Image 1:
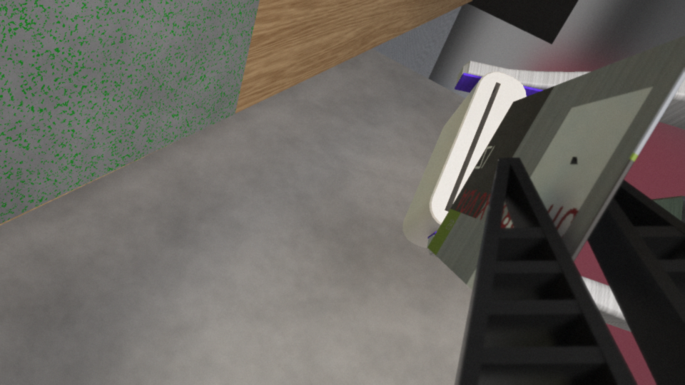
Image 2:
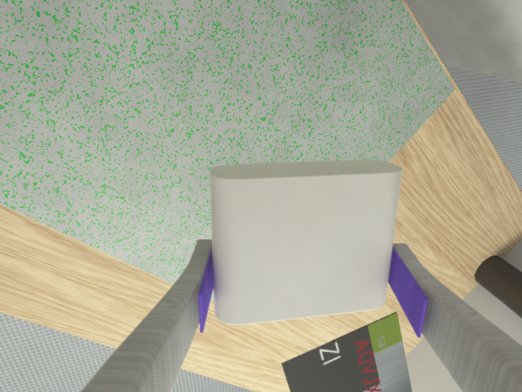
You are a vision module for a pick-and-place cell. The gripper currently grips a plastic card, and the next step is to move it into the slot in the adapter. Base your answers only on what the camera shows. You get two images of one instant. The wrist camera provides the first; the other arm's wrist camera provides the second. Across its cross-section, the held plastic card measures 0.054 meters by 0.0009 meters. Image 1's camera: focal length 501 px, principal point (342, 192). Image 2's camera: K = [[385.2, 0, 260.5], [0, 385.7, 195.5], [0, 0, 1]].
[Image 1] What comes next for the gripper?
Swing the plastic card's rear end 4° right and 15° up in the image, pivoting on its leading end. Twist it 5° counterclockwise, as seen from its rear end. Shift the plastic card 8.8 mm right and 17.3 mm up in the image. Then guide it straight in.

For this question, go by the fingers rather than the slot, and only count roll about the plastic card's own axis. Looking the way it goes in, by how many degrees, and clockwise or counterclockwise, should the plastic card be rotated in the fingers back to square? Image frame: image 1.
It should be rotated 30° counterclockwise back to square.

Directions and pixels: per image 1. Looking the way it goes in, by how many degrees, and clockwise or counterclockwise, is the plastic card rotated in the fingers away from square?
It's rotated 30° clockwise away from square.
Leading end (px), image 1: (471, 175)
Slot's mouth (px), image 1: (473, 144)
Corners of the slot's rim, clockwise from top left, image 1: (496, 82), (500, 84), (449, 211), (444, 208)
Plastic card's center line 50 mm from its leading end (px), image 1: (528, 179)
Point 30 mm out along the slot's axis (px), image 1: (504, 115)
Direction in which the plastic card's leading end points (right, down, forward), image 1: [0.00, -0.05, 1.00]
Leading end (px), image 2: (340, 336)
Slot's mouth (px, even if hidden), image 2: (298, 299)
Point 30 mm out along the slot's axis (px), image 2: (295, 362)
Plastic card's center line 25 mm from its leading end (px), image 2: (352, 382)
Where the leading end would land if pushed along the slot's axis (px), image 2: (344, 293)
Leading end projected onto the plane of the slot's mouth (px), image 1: (452, 190)

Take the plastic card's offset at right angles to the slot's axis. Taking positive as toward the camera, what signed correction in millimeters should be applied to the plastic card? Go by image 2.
+8.0 mm
